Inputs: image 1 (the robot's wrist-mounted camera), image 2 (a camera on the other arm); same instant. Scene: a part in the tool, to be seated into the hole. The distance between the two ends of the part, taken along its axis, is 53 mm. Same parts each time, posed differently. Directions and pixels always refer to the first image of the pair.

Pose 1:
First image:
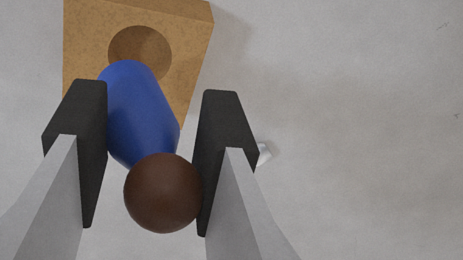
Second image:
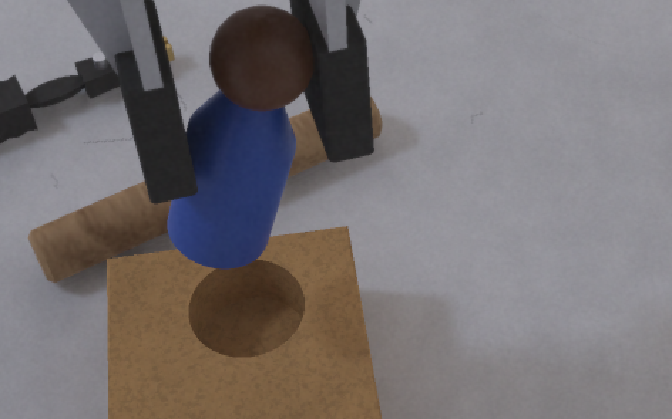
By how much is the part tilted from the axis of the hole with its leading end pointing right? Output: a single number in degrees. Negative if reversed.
-17

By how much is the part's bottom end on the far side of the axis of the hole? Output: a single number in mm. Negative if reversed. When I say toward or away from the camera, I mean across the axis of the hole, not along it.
-1.2

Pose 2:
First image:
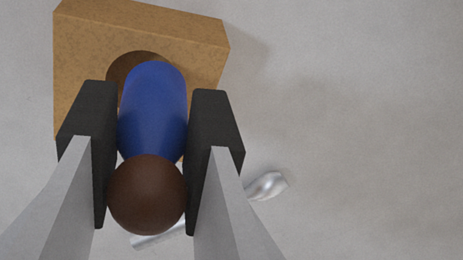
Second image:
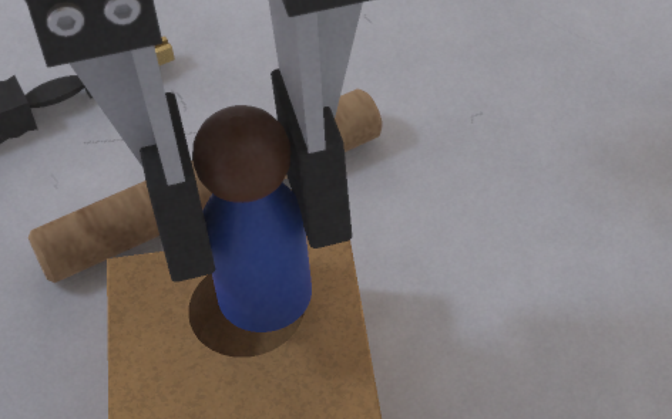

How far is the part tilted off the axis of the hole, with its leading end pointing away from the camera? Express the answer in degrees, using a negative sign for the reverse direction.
0

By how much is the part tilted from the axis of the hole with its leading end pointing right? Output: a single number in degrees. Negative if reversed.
0

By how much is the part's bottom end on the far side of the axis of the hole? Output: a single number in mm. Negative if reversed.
-0.8
